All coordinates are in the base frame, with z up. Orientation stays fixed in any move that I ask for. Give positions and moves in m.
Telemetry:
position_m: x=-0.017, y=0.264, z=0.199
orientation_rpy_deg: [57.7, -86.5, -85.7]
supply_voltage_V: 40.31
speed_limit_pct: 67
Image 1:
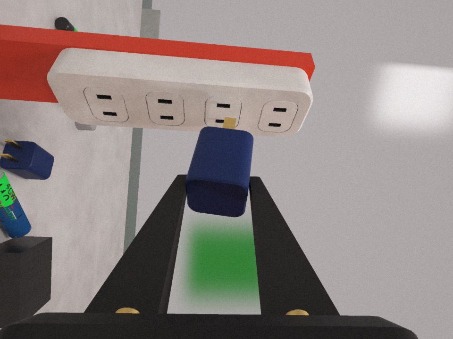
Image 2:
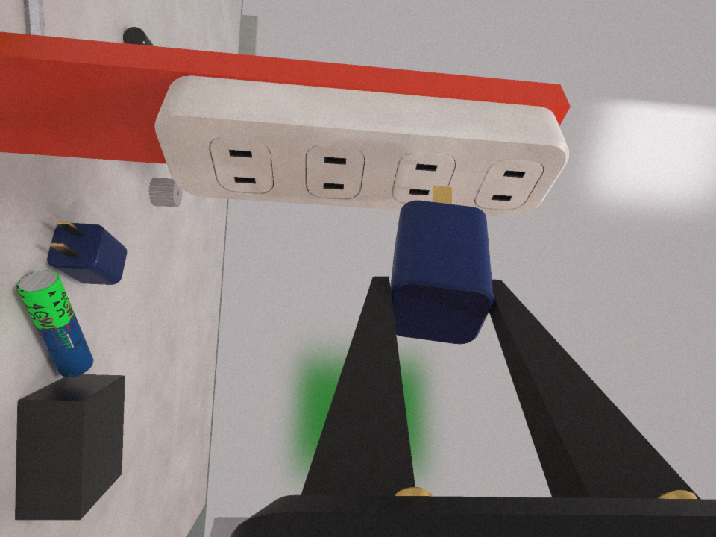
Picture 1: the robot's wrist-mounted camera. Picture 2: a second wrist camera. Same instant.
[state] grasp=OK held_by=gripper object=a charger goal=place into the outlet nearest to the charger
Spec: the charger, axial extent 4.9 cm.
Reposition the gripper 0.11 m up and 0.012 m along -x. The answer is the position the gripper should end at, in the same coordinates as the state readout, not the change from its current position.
x=-0.029, y=0.264, z=0.309
